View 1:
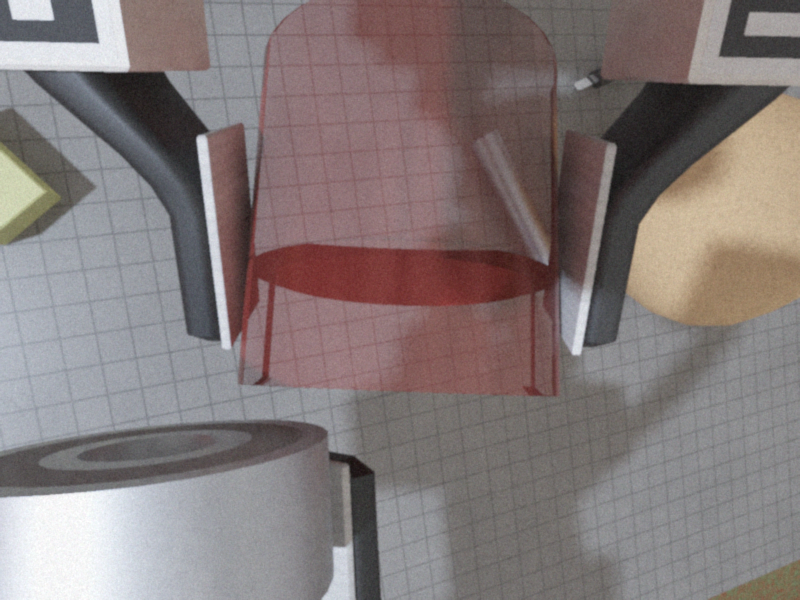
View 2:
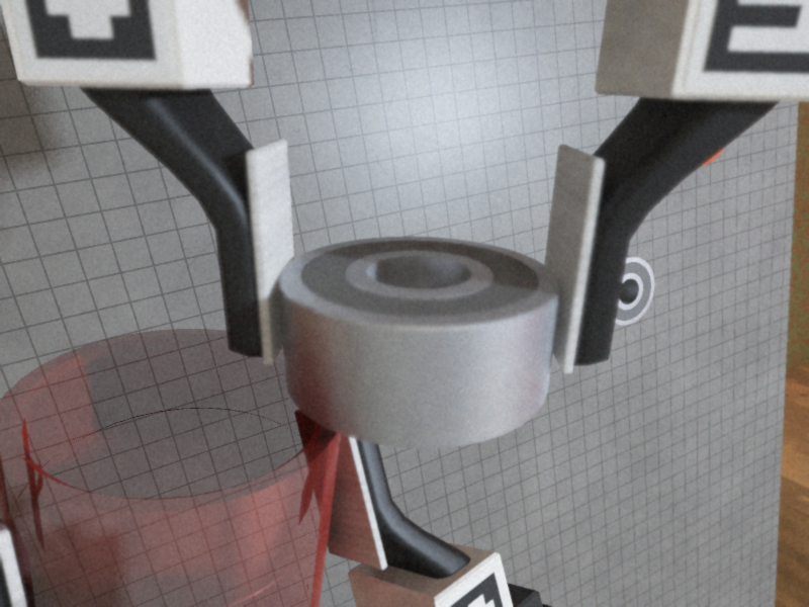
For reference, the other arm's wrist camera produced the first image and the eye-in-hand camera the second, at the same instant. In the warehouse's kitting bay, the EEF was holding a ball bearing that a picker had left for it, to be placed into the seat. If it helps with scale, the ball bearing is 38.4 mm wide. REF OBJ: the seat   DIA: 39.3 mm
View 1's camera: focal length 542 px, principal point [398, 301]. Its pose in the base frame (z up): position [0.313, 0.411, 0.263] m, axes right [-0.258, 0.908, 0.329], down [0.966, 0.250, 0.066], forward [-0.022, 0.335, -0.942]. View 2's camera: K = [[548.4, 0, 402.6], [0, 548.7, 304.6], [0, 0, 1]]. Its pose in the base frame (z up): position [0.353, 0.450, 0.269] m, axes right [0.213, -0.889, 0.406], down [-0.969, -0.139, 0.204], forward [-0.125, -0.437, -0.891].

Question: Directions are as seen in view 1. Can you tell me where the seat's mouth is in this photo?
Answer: [398, 390]
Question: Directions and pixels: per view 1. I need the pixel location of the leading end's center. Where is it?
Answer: [153, 446]
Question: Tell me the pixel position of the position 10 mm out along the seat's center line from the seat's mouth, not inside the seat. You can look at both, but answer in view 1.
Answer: [395, 460]
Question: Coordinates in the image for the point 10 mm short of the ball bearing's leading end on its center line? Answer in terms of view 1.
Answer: [155, 539]
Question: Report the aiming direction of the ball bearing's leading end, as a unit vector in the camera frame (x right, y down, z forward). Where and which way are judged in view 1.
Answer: [-0.06, -1.00, 0.07]
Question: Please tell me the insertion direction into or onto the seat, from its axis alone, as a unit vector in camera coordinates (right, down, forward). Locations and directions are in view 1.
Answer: [0.04, -0.99, 0.15]
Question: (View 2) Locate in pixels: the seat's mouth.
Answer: [185, 396]
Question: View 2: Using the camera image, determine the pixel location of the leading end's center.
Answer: [416, 369]
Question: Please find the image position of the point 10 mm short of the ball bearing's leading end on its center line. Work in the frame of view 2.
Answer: [418, 307]
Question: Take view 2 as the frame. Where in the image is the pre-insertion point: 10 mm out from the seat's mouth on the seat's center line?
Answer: [185, 334]
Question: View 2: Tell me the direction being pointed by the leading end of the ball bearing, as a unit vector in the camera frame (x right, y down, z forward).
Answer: [-0.02, 0.93, 0.37]
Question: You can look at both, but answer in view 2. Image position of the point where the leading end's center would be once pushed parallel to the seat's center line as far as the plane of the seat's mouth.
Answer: [409, 409]
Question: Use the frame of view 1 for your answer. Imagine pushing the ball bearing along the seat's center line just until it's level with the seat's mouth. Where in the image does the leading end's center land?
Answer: [159, 382]
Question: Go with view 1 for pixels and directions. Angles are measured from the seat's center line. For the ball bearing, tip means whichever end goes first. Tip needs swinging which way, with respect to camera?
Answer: Away from the camera.
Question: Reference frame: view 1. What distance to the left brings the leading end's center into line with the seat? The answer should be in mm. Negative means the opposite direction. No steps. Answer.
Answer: -29.9
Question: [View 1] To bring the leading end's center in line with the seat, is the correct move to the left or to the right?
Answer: right
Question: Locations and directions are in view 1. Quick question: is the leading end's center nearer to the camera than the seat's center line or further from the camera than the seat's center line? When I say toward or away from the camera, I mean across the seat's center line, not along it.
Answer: nearer
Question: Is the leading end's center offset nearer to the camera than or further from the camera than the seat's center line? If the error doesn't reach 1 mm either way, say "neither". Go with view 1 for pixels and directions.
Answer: nearer
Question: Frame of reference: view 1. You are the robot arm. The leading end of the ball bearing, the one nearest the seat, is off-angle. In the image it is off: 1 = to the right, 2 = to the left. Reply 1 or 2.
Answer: 2
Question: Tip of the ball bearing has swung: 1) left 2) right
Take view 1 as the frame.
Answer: 1
